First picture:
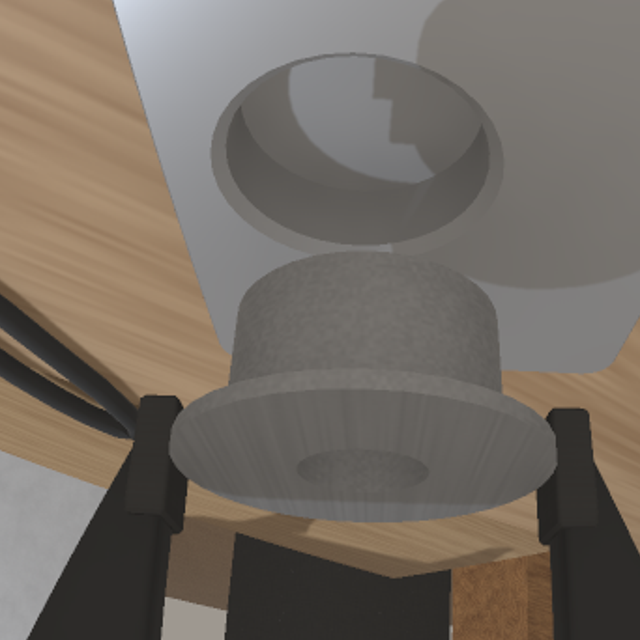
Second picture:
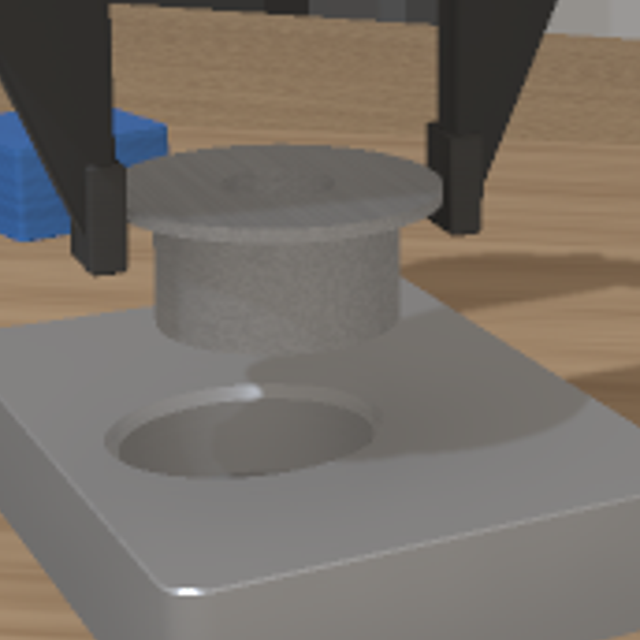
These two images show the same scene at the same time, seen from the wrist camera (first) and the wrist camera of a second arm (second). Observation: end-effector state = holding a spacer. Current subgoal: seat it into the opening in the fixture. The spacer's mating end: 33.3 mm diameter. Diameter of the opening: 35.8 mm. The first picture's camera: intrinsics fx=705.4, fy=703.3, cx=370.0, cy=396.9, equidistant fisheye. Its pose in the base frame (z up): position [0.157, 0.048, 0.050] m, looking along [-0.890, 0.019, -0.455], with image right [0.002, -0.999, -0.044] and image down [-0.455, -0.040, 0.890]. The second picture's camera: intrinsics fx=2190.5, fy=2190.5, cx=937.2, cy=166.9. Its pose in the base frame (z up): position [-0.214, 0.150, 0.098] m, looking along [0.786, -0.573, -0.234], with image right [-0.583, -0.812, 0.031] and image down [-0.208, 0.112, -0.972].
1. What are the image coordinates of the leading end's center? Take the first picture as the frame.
(367, 328)

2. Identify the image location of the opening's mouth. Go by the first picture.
(356, 171)

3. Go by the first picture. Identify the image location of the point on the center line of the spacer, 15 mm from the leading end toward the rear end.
(363, 437)

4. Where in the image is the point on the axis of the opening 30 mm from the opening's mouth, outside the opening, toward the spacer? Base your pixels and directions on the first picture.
(341, 365)

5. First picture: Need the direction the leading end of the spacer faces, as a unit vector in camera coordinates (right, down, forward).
[0.02, -0.90, 0.43]

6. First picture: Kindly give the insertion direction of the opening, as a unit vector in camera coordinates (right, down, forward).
[0.04, -0.89, 0.45]

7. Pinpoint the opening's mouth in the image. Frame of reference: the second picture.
(247, 428)

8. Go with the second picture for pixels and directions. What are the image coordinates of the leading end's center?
(279, 315)

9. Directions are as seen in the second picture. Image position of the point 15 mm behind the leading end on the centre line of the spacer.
(278, 214)

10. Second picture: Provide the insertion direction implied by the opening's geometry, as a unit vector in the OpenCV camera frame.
[-0.03, 0.97, 0.23]

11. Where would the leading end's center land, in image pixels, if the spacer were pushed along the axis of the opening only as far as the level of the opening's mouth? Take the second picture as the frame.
(284, 444)

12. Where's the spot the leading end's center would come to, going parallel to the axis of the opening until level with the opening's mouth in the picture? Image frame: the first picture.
(373, 216)

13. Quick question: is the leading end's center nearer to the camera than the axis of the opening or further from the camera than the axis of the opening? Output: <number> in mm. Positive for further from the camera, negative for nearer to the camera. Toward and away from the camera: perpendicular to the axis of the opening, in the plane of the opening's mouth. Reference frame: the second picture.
-7.8

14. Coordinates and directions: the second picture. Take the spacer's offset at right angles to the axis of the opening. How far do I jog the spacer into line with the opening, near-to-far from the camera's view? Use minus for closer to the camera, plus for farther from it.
+7.8 mm

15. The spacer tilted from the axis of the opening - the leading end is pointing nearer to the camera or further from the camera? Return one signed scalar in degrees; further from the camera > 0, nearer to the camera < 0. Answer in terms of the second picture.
1

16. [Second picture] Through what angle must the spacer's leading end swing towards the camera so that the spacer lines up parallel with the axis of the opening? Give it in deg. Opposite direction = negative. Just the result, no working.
1

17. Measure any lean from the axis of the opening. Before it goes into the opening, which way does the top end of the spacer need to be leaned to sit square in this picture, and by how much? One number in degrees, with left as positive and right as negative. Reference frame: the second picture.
2°
